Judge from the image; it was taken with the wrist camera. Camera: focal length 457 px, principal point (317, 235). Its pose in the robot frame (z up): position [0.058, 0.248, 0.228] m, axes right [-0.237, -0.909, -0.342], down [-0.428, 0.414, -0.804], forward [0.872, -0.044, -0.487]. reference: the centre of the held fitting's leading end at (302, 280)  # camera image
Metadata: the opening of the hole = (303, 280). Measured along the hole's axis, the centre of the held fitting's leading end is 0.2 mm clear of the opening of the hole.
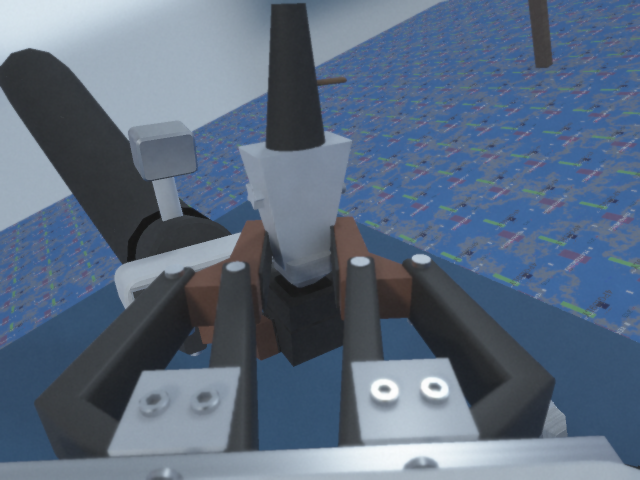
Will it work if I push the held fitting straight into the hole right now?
Yes. It's lined up and straight, so push it straight in.
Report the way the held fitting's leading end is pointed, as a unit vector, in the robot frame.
[0.00, 0.32, -0.95]
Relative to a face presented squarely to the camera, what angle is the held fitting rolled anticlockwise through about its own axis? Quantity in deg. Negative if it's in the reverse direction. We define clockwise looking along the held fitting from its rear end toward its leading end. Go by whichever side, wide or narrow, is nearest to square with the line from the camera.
+28
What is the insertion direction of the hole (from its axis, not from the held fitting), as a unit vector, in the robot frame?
[0.00, 0.32, -0.95]
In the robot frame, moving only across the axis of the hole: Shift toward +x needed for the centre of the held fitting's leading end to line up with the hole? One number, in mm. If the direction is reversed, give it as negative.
0.0
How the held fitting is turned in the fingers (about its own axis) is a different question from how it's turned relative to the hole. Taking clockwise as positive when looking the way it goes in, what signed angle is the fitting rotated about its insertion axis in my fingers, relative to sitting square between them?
-29°
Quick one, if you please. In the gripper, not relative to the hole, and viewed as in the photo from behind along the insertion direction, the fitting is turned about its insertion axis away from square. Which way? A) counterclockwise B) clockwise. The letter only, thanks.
A
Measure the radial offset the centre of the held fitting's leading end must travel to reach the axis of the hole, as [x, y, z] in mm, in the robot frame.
[0.0, 0.0, 0.0]
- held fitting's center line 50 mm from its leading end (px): (294, 125)
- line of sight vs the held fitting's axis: 58°
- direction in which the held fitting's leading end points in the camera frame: [0.03, 0.89, 0.45]
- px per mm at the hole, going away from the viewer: 1.7
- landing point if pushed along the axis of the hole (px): (302, 280)
